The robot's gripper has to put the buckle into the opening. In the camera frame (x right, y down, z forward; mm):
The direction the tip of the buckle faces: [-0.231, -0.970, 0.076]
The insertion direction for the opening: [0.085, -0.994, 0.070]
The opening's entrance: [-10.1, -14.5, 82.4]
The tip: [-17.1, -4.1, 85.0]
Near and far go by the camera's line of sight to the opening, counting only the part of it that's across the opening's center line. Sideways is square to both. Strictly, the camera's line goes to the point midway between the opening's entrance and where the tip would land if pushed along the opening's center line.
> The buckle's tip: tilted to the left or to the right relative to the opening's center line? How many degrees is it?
left, 18 deg
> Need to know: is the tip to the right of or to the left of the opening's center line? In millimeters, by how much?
left, 5.5 mm
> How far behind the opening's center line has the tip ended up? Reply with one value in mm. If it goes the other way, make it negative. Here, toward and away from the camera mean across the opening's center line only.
4.4
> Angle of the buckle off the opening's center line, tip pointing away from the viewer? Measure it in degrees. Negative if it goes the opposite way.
4
